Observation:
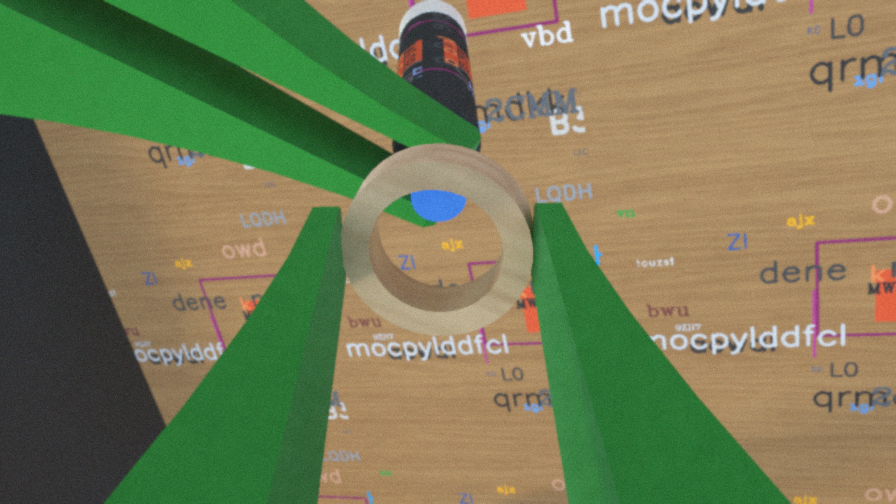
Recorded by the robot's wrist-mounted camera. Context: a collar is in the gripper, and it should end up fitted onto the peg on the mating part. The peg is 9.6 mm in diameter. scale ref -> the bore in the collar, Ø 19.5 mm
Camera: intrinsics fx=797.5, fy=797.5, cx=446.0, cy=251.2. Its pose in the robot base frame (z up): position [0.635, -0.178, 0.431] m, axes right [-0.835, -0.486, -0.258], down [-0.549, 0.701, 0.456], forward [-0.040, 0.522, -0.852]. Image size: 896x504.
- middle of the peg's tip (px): [438, 198]
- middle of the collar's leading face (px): [441, 230]
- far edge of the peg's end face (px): [439, 221]
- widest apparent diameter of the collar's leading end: 182 px
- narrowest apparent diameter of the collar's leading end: 164 px
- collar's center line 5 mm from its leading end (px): [437, 244]
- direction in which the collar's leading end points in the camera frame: [0.11, -0.44, 0.89]
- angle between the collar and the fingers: 9.4°
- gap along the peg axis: 0.0175 m
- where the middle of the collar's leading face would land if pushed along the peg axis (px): [439, 176]
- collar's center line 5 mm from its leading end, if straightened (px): [442, 248]
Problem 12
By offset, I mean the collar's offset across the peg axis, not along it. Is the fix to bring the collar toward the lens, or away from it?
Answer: Away from the lens, 4.2 mm.
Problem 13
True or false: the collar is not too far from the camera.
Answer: True
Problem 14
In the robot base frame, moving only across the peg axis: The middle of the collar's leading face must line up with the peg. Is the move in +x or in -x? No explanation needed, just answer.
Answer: -x
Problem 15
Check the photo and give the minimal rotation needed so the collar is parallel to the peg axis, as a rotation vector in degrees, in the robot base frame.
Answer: [-2, -10, -1]
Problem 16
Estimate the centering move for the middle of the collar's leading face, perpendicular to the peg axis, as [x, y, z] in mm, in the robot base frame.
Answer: [-1.9, 3.7, -0.3]
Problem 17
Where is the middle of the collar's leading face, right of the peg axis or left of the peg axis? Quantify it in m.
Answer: right, 0.0003 m
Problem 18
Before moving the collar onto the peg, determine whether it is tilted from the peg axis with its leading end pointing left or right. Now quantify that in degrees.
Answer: right, 7.3°
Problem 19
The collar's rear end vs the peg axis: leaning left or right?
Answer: left
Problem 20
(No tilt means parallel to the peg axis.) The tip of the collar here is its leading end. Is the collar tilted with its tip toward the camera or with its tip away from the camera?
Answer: It's tilted 6.9° with its tip away from the camera.
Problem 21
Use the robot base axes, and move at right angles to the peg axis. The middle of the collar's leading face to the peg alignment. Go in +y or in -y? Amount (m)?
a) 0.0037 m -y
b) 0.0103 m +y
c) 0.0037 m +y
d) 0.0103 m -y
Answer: c
